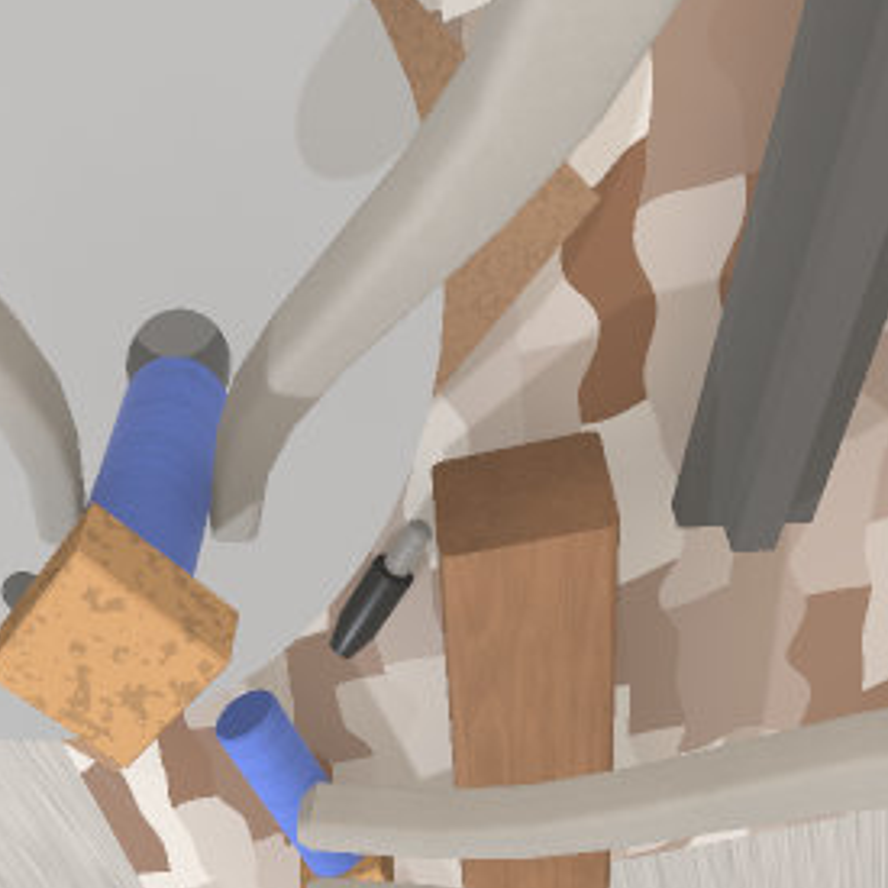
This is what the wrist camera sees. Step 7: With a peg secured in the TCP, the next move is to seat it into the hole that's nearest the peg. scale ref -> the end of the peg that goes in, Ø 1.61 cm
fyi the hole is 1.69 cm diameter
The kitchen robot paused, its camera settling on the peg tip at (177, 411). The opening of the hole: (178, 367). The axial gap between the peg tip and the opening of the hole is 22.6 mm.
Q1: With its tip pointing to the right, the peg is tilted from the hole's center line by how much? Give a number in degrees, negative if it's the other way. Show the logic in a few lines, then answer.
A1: Tip at (177, 411)
50 mm back along its center line: (119, 613)
If it were straight, that would be at (186, 584)
The difference has a component of 69.8 px to the left
At about 8.08 px/mm, that's 69.8 / 8.08 = 8.6 mm
Its rear end leans asin(8.6 / 50) = 10° that way, so its tip points to the right
=> 10
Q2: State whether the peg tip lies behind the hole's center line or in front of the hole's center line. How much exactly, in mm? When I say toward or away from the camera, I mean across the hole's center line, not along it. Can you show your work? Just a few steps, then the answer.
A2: Tip at (177, 411), hole at (178, 367)
Gap along the axis ≈ 22.6 mm
Pushed straight in, it lands at (174, 351)
Its miss has a component of 16.8 px toward the viewer
Scale that way ≈ 6.8 px/mm
Offset = 16.8 / 6.8 = 2.5 mm
=> in front, 2.5 mm
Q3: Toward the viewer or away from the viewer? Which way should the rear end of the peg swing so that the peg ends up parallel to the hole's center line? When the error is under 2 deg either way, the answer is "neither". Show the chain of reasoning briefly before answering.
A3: Tip at (177, 411)
50 mm back along its center line: (119, 613)
If it were straight, that would be at (186, 584)
The difference has a component of 28.4 px away from the viewer
At about 7.61 px/mm, that's 28.4 / 7.61 = 3.7 mm
Its rear end leans asin(3.7 / 50) = 4° that way, so its tip points toward the viewer
=> toward
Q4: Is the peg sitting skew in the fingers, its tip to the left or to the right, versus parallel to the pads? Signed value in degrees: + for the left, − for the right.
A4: -10
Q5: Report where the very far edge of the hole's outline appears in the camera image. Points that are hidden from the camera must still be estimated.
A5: (181, 422)
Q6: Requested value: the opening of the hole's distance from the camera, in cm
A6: 23.3 cm
